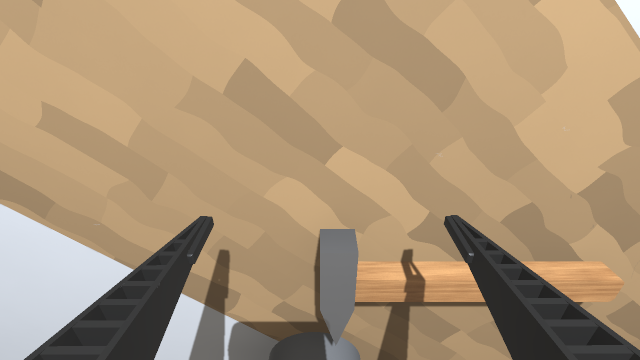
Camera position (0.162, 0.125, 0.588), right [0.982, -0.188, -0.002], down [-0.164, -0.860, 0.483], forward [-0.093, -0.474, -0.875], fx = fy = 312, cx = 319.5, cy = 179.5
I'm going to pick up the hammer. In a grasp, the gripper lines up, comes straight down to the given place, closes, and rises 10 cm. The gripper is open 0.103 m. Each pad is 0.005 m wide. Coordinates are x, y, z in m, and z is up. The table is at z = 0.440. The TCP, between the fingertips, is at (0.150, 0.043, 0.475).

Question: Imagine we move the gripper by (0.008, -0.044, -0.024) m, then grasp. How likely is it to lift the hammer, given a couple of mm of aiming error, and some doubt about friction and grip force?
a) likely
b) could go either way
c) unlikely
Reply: a

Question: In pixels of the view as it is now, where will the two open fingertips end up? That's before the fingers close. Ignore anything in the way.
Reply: (266, 253) and (444, 252)
